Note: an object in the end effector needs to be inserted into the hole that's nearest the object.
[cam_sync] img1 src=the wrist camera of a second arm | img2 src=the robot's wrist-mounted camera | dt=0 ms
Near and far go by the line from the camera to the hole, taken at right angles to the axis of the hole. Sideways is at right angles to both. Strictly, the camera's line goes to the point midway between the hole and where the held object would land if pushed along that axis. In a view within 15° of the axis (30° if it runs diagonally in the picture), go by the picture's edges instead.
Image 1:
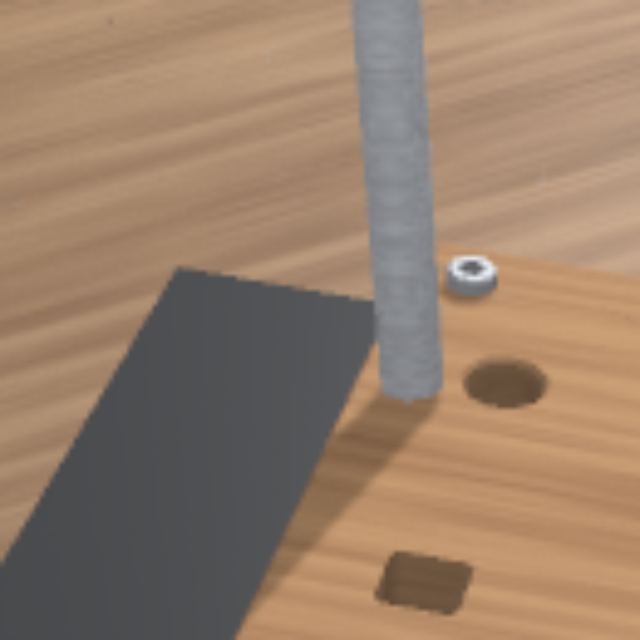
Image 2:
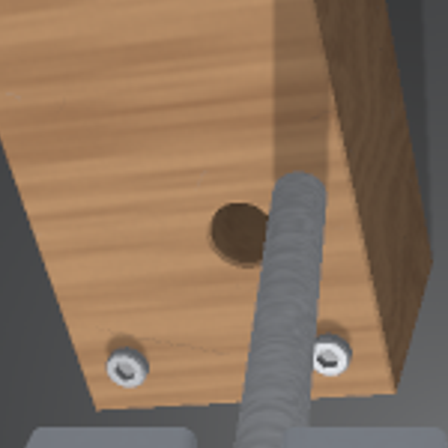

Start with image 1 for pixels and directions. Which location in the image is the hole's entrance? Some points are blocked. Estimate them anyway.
x=504, y=382
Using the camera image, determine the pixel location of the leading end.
x=412, y=386
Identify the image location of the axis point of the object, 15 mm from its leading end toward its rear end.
x=399, y=191
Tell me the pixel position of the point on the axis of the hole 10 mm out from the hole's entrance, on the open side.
x=513, y=265
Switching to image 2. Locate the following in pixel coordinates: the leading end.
x=299, y=195
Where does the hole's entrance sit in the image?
x=242, y=235
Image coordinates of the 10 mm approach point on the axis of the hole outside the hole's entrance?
x=211, y=288
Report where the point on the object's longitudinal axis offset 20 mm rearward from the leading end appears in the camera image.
x=283, y=333
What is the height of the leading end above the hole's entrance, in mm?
0.6
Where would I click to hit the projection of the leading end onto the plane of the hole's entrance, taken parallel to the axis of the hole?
x=301, y=192
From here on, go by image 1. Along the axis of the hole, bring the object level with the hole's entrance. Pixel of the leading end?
x=412, y=393
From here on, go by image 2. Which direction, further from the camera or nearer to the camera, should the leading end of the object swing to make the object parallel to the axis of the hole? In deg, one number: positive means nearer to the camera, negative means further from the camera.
-1
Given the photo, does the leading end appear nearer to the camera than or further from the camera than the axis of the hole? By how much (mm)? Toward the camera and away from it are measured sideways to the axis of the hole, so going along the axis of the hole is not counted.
7.0 mm nearer
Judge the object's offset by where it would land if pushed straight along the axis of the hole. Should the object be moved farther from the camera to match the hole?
Yes
